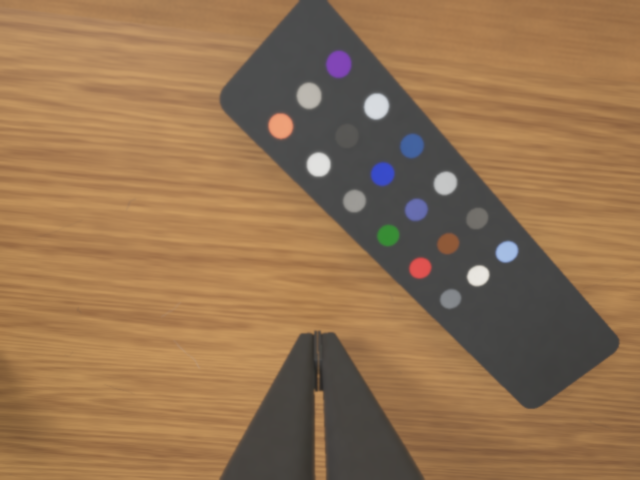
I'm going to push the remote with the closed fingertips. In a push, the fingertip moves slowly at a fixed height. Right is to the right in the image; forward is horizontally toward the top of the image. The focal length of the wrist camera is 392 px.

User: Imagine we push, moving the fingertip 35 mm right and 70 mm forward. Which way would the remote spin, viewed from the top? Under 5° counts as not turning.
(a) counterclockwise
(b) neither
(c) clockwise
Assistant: c

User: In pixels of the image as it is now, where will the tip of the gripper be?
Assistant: (427, 151)

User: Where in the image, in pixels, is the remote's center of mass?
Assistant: (432, 228)

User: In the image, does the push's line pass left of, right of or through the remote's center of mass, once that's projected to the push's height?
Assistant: Left of it

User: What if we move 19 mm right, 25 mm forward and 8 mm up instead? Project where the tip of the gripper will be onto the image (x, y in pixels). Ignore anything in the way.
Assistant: (374, 289)

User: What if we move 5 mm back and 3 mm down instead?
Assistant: (317, 351)
